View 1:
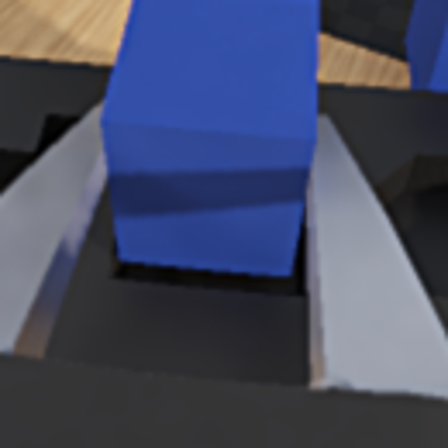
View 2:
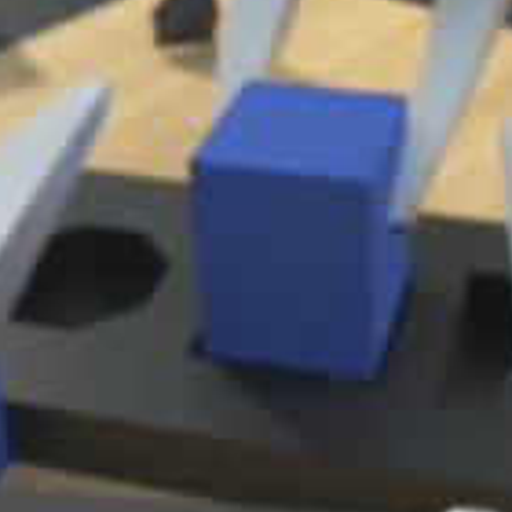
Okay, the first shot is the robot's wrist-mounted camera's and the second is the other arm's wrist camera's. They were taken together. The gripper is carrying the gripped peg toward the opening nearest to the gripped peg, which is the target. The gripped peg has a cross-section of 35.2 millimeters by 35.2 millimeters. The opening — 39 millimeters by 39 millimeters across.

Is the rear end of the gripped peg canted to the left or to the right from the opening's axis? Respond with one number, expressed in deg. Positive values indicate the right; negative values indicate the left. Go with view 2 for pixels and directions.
-1

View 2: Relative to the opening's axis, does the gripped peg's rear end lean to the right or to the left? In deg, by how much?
1° left

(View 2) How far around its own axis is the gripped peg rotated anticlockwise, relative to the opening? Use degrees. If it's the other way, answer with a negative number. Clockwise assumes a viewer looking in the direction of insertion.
0

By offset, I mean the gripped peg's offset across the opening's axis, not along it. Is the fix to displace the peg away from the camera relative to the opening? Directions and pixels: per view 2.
Yes

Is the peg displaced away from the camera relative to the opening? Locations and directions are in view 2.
No
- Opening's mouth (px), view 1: (215, 206)
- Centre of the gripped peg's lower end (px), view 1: (212, 199)
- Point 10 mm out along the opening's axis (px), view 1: (216, 179)
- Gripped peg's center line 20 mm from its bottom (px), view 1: (214, 142)
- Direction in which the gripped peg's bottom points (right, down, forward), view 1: [-0.06, 0.71, 0.71]
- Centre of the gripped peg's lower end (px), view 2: (310, 311)
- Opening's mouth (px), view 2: (308, 308)
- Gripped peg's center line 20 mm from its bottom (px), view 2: (307, 232)
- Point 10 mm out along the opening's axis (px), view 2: (307, 269)
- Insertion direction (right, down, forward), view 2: [0.00, 0.92, 0.40]
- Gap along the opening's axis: 0.4 mm
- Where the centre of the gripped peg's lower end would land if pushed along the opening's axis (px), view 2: (310, 313)
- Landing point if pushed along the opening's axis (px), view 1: (212, 200)

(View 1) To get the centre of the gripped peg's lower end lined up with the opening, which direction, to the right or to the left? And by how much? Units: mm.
0.7 mm right
